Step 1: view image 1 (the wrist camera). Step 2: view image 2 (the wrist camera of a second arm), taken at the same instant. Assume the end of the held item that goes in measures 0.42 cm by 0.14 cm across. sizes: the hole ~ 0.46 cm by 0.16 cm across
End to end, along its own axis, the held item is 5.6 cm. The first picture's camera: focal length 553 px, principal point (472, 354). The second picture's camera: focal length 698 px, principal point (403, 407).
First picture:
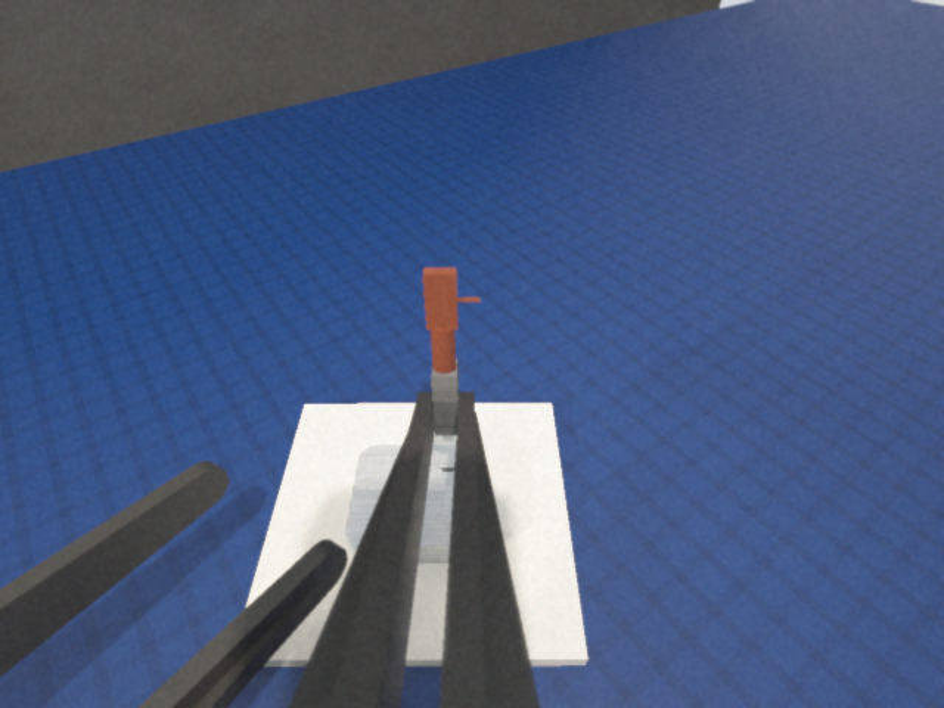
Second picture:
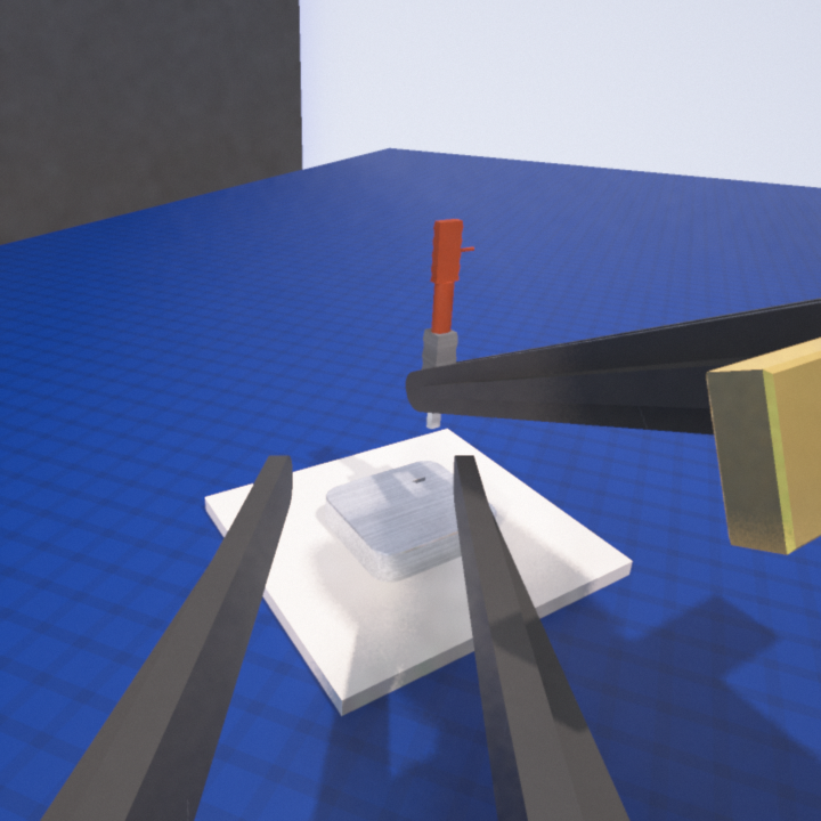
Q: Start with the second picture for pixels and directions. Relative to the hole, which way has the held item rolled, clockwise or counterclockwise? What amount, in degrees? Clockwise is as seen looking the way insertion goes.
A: Unclear from this view: probably between 6.0 degrees clockwise and 22.0 degrees counterclockwise. I'd look again from closer, or from another side.
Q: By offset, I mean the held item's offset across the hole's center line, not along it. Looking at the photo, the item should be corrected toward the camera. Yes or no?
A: No
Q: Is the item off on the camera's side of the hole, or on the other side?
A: the camera's side
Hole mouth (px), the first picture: (447, 469)
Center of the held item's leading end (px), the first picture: (448, 440)
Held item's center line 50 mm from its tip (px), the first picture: (440, 295)
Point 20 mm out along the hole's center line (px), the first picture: (445, 427)
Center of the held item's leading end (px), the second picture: (434, 427)
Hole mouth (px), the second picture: (419, 480)
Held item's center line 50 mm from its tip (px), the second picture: (447, 246)
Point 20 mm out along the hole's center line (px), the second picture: (423, 419)
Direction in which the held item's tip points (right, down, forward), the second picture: [-0.04, 0.89, 0.45]
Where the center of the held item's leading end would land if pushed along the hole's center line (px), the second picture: (429, 486)
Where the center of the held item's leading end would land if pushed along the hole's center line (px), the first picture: (450, 480)
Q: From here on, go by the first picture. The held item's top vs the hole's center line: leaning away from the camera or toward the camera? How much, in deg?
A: 0.0 degrees
